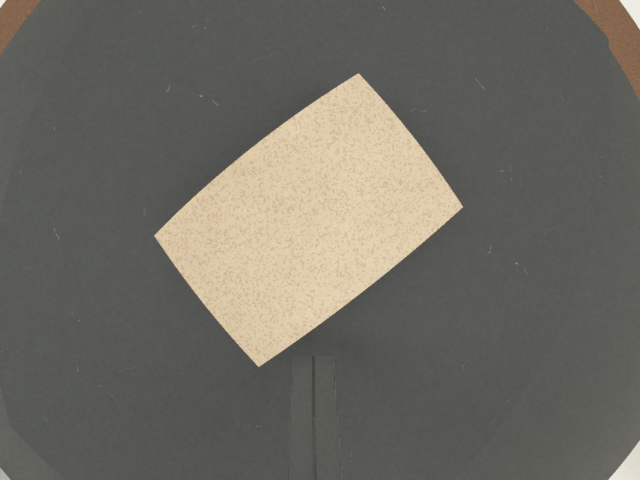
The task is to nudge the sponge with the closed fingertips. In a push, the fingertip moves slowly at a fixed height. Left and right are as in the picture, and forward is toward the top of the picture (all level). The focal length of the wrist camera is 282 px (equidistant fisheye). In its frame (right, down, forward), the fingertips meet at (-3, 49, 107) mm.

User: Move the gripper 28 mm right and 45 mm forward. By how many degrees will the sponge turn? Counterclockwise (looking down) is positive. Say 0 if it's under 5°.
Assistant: 9

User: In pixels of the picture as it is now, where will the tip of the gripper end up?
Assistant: (387, 251)

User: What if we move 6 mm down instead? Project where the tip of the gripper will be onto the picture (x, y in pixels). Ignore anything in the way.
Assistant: (313, 354)

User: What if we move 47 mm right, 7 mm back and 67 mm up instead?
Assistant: (504, 478)
